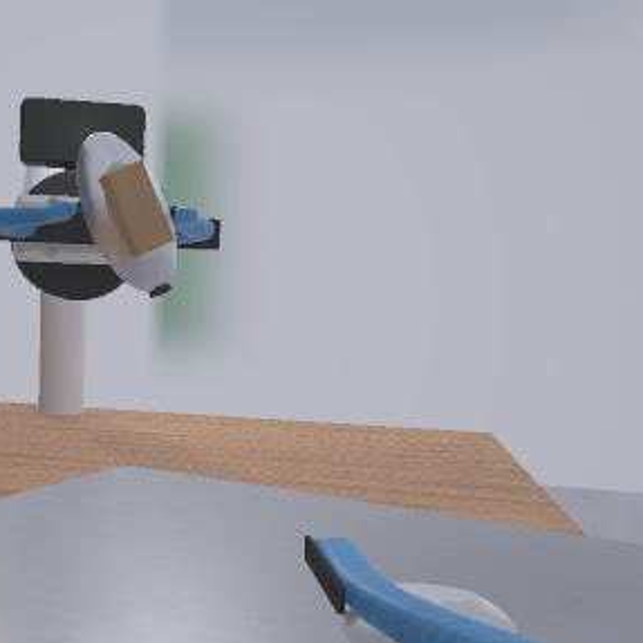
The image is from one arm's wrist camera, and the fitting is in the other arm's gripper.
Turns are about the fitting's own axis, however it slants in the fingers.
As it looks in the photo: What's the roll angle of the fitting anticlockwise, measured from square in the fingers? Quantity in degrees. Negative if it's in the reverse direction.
+25

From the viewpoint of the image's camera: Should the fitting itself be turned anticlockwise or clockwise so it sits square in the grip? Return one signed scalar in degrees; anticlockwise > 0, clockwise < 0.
-25

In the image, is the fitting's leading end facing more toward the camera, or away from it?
toward

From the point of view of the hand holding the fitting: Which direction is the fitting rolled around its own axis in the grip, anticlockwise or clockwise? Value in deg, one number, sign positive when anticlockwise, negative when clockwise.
-25
